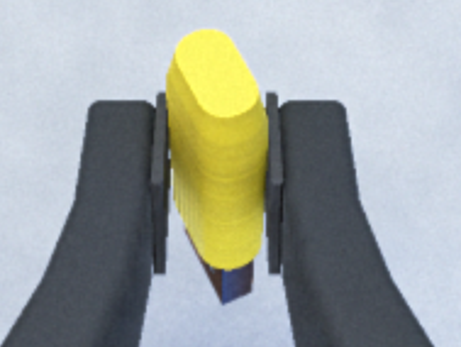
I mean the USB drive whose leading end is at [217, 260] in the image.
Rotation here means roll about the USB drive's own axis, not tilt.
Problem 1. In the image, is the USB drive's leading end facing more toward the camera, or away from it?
Away

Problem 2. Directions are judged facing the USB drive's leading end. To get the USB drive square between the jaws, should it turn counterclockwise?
Yes
